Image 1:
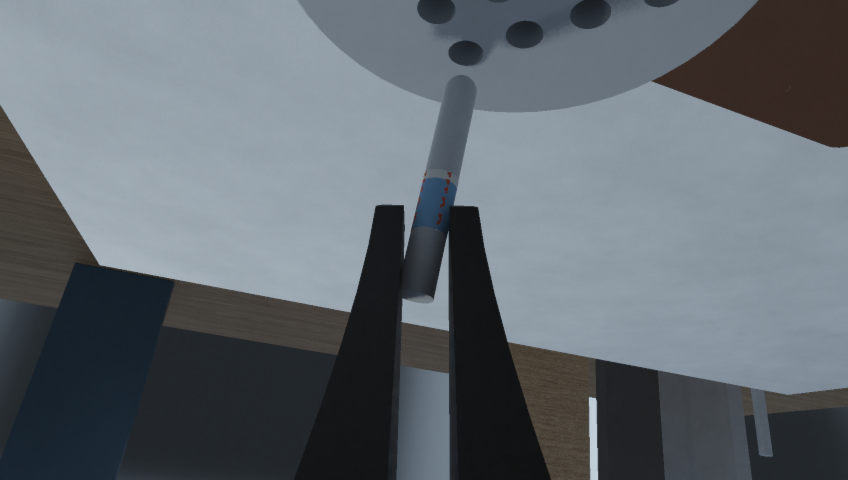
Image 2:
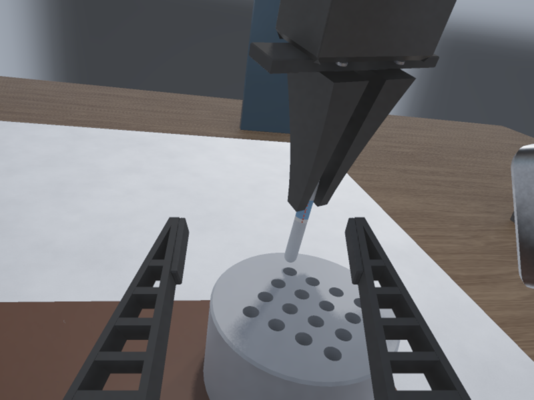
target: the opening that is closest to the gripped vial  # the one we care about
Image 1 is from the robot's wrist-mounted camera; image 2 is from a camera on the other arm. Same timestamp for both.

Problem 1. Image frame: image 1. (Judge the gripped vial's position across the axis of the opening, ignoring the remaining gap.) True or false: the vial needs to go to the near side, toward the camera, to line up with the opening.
True
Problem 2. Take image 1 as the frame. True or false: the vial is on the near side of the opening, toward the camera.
False
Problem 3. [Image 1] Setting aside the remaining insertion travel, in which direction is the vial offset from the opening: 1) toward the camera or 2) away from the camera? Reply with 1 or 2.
2
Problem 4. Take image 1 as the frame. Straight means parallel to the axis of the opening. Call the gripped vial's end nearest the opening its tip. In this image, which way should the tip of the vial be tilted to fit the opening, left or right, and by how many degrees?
Left, 6 degrees
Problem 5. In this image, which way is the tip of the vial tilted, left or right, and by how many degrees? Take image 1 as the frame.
Right, 6 degrees
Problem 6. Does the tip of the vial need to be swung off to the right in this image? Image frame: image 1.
No.
